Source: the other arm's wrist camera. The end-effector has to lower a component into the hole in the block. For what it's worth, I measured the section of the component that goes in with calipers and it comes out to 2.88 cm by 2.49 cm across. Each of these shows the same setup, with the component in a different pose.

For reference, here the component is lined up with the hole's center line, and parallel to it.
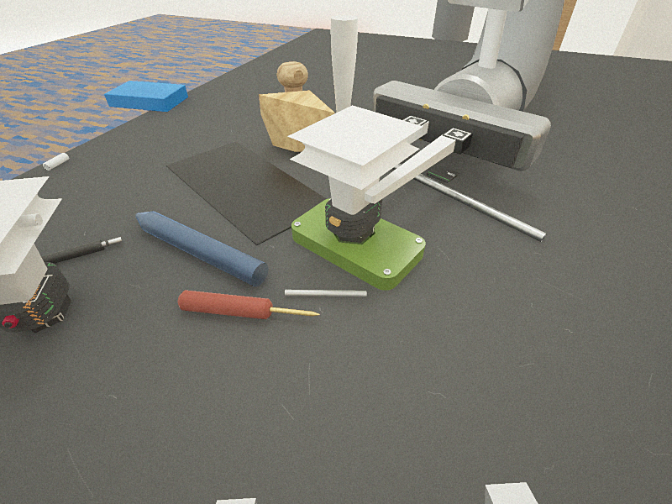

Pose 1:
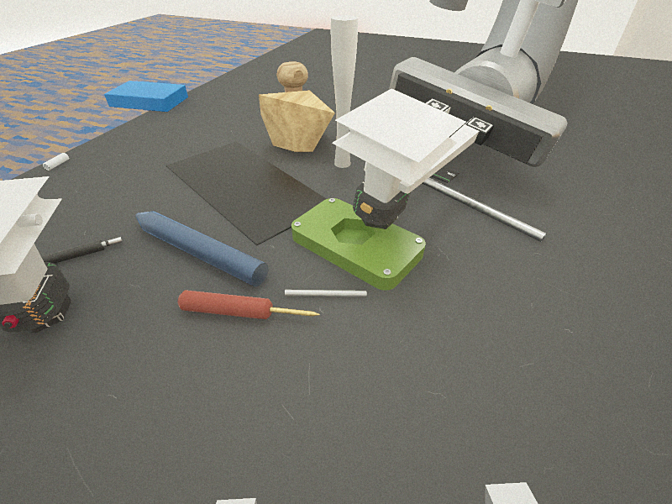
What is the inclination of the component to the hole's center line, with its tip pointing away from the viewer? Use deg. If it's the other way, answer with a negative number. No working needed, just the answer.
5
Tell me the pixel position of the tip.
(376, 215)
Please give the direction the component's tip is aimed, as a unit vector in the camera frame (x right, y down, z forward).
[-0.13, 0.66, 0.74]

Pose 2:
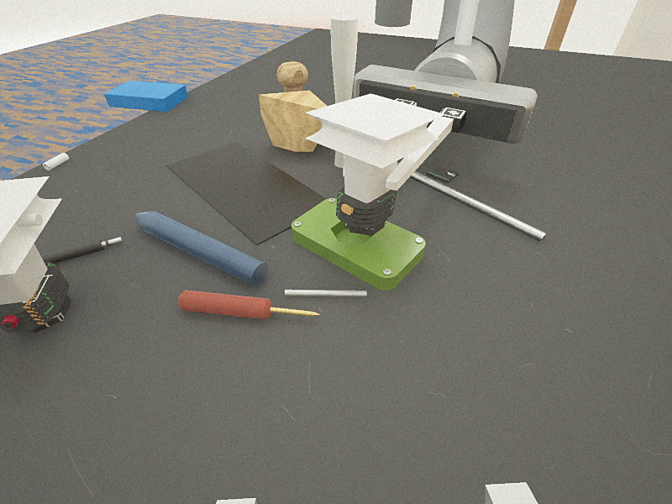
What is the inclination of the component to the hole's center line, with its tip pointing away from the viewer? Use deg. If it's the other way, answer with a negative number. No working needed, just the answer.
-5
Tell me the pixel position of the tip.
(363, 224)
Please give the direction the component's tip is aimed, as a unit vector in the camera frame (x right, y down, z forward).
[-0.06, 0.79, 0.61]

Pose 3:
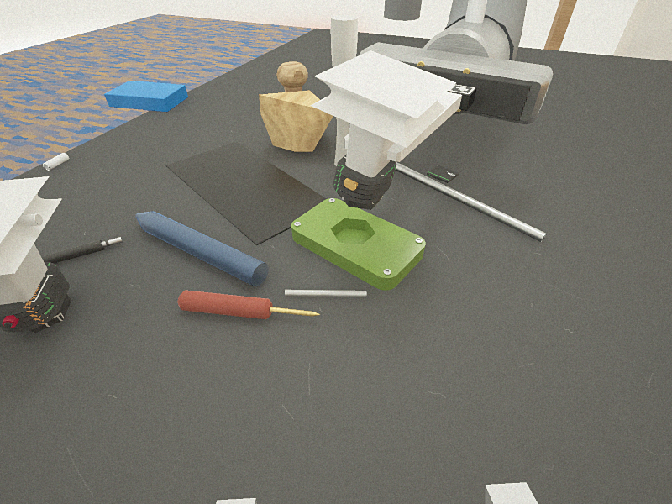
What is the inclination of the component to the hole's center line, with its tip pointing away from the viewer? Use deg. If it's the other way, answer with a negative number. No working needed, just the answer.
3
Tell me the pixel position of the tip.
(359, 196)
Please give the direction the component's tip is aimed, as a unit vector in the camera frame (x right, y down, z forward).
[-0.17, 0.69, 0.70]

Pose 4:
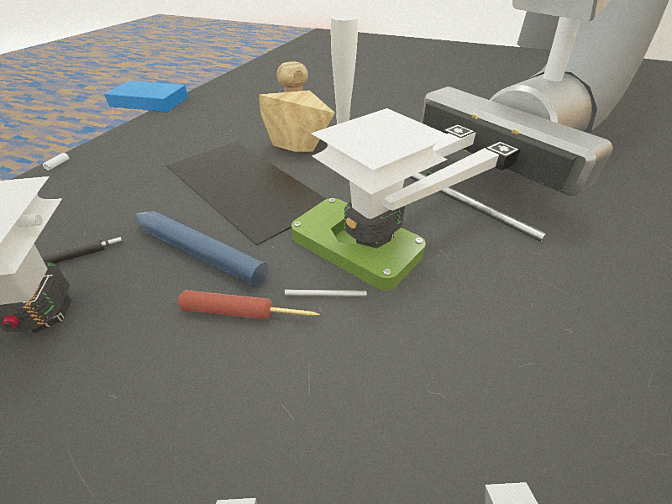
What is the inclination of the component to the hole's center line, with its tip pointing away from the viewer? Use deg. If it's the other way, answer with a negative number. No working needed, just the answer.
0
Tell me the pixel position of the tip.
(372, 235)
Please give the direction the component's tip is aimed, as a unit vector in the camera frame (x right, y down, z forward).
[0.00, 0.75, 0.67]

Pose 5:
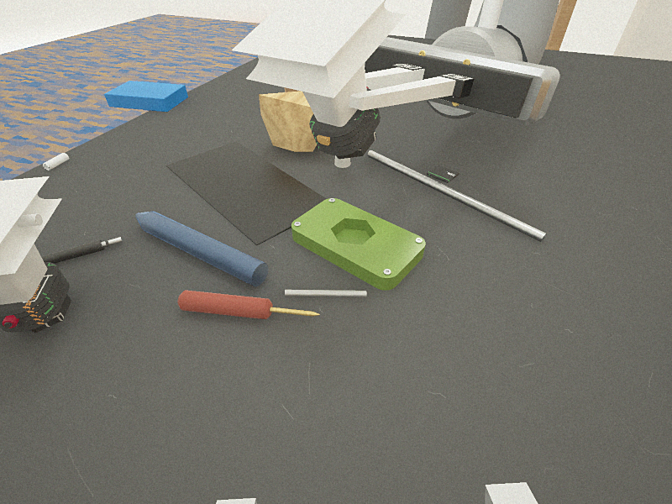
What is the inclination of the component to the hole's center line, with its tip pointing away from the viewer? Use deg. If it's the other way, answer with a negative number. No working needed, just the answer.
17
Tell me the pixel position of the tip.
(351, 142)
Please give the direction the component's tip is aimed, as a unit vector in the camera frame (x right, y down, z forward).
[0.25, 0.52, 0.82]

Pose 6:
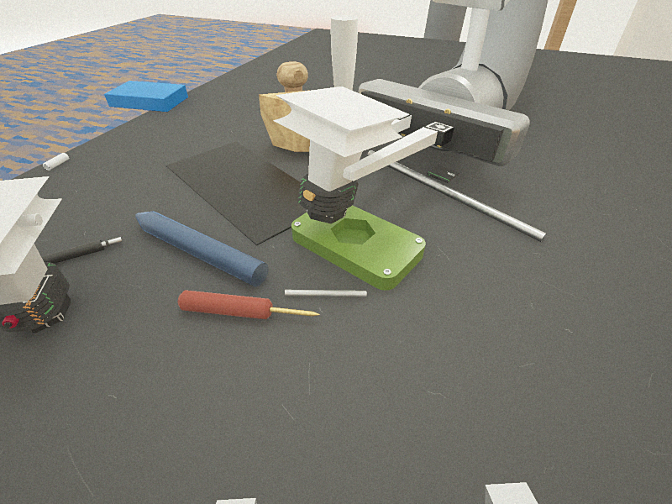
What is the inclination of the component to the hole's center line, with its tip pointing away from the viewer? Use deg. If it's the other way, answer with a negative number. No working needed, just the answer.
-4
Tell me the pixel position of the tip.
(324, 212)
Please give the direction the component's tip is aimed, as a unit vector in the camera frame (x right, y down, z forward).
[-0.19, 0.78, 0.60]

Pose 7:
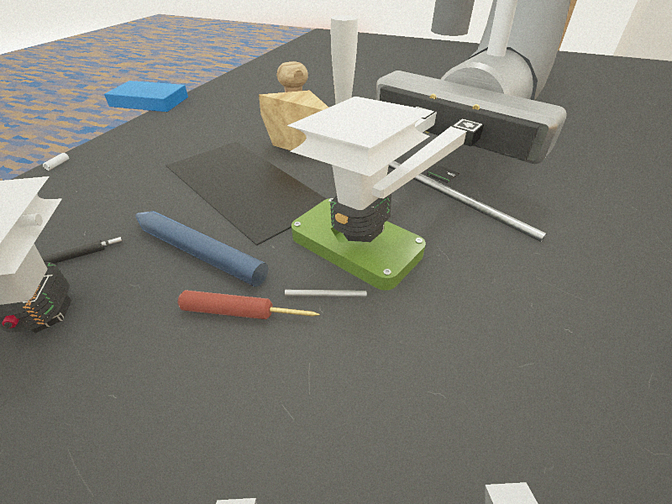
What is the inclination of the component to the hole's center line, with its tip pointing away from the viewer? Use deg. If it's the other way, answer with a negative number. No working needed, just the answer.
-3
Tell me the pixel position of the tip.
(361, 230)
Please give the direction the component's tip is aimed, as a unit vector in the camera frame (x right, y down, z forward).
[0.04, 0.78, 0.62]
